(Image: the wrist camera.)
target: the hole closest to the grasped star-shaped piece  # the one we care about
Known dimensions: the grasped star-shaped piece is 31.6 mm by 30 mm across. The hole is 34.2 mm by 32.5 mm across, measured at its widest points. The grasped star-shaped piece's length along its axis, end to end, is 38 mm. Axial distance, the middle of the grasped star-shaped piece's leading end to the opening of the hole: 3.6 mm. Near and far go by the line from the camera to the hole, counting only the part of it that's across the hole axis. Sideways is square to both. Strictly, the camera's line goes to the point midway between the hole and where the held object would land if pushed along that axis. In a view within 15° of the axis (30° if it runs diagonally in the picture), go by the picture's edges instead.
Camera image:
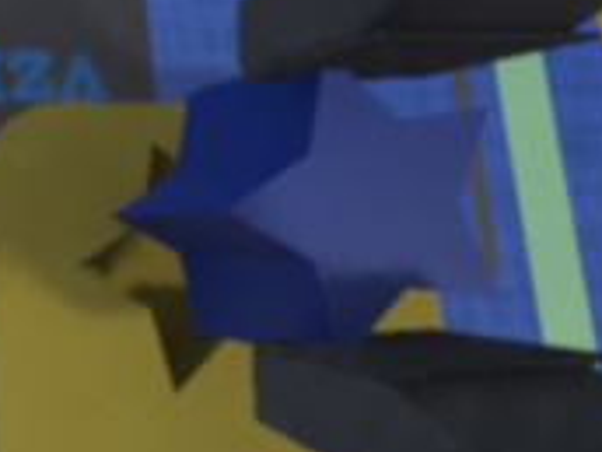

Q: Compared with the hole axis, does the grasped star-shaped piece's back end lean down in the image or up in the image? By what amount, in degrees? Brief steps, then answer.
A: Leading end at [228, 211]
30 mm back along its center line: [339, 206]
If it were straight, that would be at [336, 147]
The difference has a component of 53.5 px down in the image
At about 9.31 px/mm, that's 53.5 / 9.31 = 5.7 mm
Its back end leans asin(5.7 / 30) = 11° that way, so its leading end points up in the image
=> Down, 11 deg

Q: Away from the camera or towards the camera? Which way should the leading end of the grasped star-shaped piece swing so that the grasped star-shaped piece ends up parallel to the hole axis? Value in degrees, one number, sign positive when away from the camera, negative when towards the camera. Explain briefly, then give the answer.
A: Leading end at [228, 211]
30 mm back along its center line: [339, 206]
If it were straight, that would be at [336, 147]
The difference has a component of 23.7 px towards the camera
At about 8.03 px/mm, that's 23.7 / 8.03 = 3.0 mm
Its back end leans asin(3.0 / 30) = 6° that way, so its leading end points away from the camera
=> -6

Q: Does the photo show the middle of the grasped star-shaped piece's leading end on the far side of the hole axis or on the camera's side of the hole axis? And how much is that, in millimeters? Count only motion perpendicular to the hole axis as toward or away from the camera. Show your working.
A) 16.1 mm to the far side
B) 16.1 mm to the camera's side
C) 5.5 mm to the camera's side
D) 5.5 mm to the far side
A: Leading end at [228, 211], hole at [202, 264]
Gap along the axis ≈ 3.6 mm
Pushed straight in, it lands at [218, 217]
Its miss has a component of 37.0 px away from the camera
Scale that way ≈ 6.77 px/mm
Offset = 37.0 / 6.77 = 5.5 mm
=> D
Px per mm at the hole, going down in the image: 7.6
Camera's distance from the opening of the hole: 15.9 cm
